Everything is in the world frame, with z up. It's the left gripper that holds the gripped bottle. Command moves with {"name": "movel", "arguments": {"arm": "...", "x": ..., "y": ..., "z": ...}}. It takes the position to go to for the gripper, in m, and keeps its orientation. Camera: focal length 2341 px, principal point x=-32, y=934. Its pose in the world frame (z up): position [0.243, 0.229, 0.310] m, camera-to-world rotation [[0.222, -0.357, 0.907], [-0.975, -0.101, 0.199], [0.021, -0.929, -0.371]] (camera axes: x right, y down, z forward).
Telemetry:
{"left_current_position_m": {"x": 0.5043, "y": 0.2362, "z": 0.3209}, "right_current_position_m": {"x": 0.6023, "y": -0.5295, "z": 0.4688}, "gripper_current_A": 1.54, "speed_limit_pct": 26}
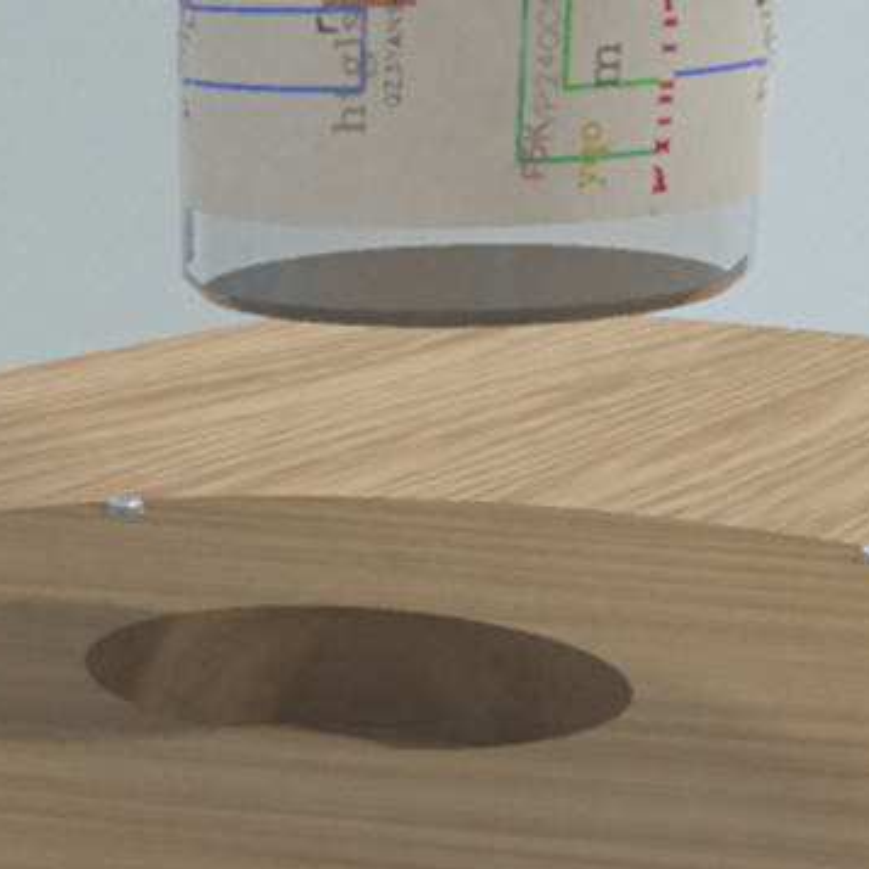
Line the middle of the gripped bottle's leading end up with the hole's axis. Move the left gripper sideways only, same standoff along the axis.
{"name": "movel", "arguments": {"arm": "left", "x": 0.5038, "y": 0.2440, "z": 0.3209}}
